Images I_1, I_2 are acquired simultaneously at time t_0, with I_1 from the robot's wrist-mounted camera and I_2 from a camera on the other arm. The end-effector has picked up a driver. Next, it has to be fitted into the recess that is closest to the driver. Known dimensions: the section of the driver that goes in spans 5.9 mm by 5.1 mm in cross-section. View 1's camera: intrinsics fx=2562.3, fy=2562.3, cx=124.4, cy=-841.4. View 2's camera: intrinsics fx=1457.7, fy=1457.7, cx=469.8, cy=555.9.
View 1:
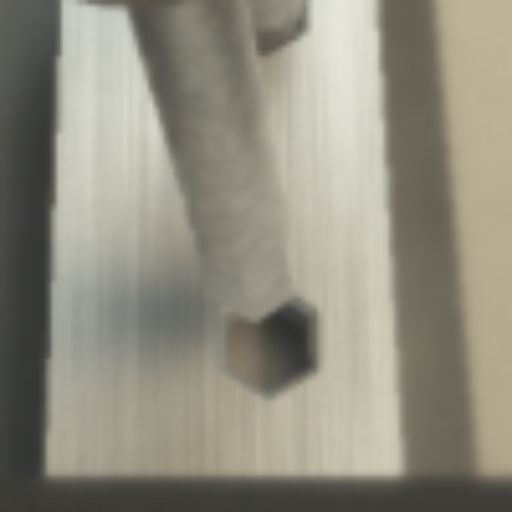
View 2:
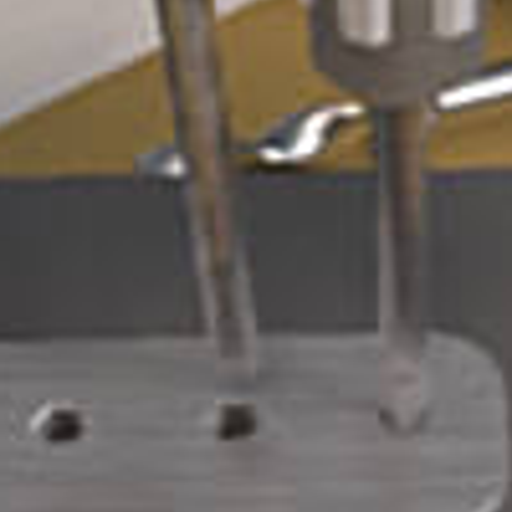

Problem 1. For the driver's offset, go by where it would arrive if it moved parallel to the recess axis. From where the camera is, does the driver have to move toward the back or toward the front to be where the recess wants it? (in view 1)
front
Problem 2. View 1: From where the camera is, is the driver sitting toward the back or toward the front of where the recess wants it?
back
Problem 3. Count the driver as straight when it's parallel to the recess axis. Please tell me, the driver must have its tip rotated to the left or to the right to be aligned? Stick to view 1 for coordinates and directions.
To the left.
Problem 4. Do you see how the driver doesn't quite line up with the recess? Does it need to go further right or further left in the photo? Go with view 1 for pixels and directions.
It needs to go further right.
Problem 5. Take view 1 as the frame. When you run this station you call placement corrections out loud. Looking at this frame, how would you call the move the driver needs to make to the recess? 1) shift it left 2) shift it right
2
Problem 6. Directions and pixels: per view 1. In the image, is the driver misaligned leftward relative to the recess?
Yes
